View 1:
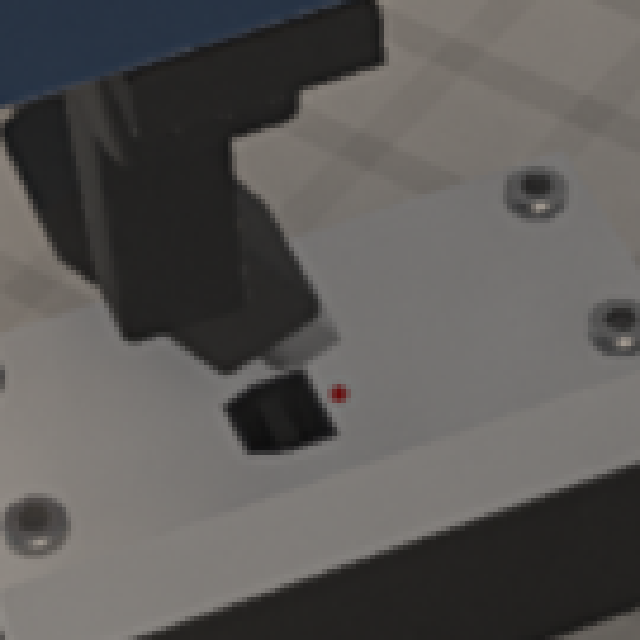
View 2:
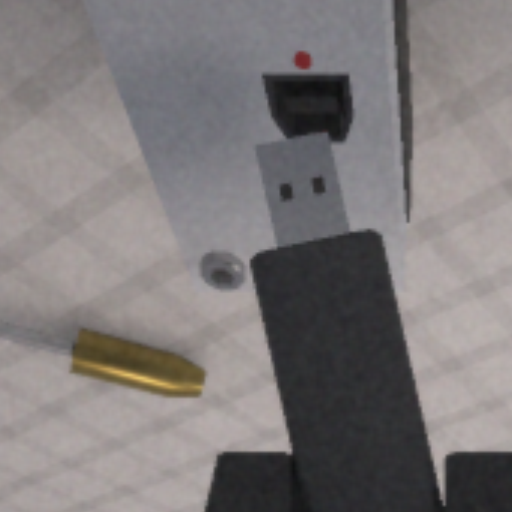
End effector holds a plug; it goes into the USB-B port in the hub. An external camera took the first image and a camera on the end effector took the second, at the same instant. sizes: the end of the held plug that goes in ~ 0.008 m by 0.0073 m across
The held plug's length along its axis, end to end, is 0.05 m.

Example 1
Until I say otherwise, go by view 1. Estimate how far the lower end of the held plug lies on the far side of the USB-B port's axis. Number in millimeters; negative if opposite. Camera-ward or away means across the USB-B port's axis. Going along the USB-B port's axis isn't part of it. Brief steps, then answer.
View 1: tip at (295, 328), USB-B port at (277, 415)
View 2: tip at (295, 152), USB-B port at (311, 109)
Let g be the gap along the axis, d the offset away from view 1's camera, and s the offset to the right in view 1
s ≈ 2.7 mm
In view 1 it looks 8.2 mm out along the axis: 0.66 g + 0.75 d = 8.2
In view 2 it looks -1.3 mm across the axis (right is positive): -1.0 d + 0.04 s = -1.3
Solving: g = 10.8 mm, d = 1.4 mm
So: 1.4
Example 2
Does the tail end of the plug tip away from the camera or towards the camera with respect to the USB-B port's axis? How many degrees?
Towards, 21 degrees
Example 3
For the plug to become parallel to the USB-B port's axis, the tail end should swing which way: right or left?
Right
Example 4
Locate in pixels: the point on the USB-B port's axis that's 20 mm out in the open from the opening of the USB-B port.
(260, 276)
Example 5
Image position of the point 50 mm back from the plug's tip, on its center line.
(57, 145)
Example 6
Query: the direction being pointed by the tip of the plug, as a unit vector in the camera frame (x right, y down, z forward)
[0.38, 0.27, 0.88]
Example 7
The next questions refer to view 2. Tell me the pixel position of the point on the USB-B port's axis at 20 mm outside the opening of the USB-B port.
(297, 232)
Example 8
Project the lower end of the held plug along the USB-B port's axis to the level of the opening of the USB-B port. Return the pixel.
(302, 87)
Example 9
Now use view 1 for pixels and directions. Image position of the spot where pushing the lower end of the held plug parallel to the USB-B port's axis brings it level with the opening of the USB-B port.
(303, 402)
